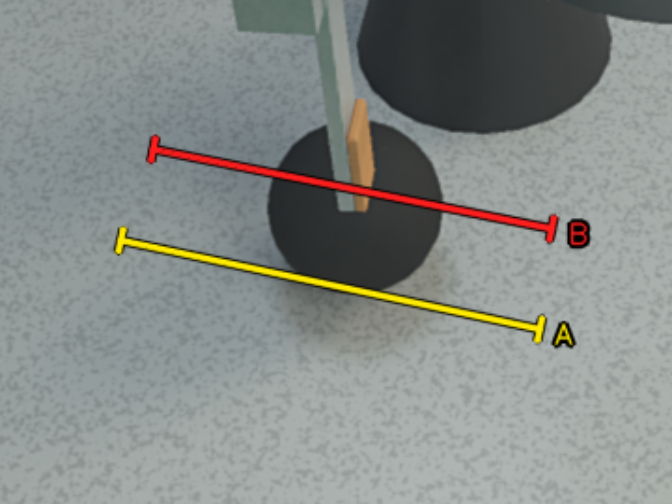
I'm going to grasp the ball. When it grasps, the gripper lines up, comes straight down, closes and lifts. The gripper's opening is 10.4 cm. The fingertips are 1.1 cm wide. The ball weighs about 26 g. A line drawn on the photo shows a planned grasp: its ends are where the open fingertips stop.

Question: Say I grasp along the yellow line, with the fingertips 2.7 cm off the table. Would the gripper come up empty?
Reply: Yes.
